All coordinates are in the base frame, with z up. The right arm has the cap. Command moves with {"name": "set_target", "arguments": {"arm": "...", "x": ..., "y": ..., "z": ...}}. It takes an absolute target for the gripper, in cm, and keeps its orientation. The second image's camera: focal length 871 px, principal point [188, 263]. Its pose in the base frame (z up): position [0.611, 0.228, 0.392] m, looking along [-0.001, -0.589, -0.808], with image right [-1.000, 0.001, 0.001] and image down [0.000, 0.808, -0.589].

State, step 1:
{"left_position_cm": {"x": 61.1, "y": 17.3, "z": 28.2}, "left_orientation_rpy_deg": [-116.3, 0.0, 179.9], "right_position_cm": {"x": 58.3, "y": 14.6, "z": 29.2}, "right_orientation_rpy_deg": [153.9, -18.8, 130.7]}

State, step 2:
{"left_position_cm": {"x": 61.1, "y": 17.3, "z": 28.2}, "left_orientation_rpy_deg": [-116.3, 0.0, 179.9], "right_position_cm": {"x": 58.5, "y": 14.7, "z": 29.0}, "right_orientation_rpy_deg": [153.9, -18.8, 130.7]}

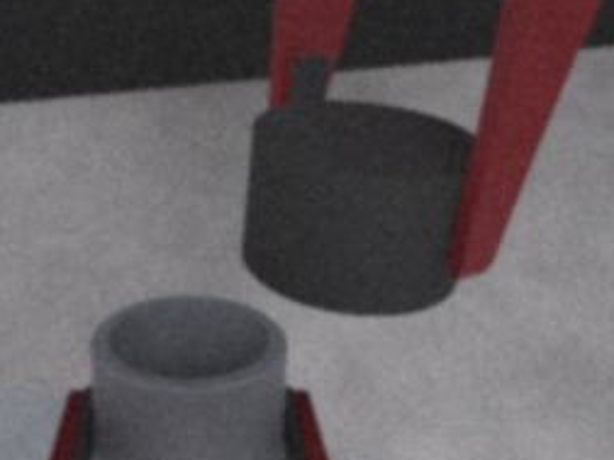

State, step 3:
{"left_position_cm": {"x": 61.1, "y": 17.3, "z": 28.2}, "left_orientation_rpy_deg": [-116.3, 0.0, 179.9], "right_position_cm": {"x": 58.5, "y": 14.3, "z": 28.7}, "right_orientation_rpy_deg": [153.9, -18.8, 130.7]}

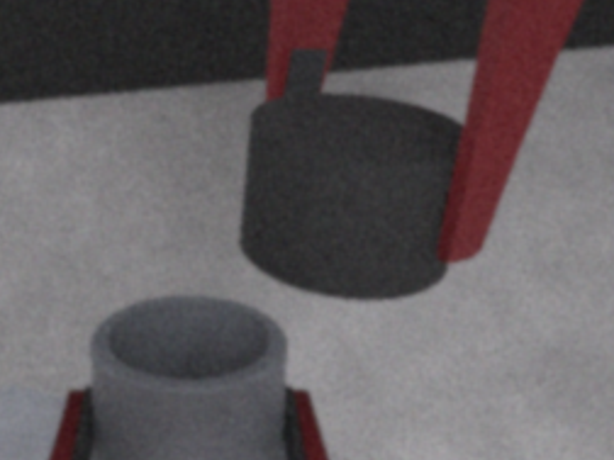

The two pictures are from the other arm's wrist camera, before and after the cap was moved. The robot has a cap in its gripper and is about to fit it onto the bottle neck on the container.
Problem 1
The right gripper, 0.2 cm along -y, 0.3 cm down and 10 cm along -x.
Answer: {"name": "set_target", "arguments": {"arm": "right", "x": 48.5, "y": 14.1, "z": 28.4}}
